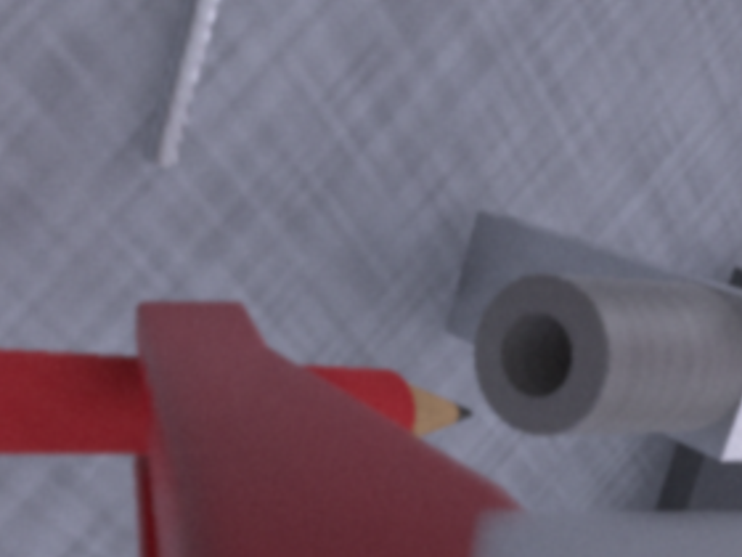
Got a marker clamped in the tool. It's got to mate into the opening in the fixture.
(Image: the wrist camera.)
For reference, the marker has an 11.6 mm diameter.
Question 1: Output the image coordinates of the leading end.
(469, 413)
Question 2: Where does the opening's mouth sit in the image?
(535, 354)
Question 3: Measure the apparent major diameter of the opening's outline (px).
86 px
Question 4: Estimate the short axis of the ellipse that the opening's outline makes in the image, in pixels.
71 px
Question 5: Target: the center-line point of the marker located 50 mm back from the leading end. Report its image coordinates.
(185, 406)
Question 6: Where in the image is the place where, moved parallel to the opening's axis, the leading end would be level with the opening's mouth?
(540, 411)
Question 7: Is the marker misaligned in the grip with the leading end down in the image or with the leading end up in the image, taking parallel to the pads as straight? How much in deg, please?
Down, 13°
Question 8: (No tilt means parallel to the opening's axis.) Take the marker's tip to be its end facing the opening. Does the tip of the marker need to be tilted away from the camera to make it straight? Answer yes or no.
no
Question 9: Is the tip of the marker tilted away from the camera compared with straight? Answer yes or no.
yes
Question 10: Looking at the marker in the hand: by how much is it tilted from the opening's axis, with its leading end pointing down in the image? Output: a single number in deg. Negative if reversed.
+2
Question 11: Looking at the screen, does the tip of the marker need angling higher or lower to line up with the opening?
Higher
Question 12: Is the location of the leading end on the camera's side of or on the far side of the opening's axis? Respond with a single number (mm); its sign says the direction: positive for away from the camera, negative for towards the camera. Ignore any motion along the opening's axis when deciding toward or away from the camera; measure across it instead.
-0.6
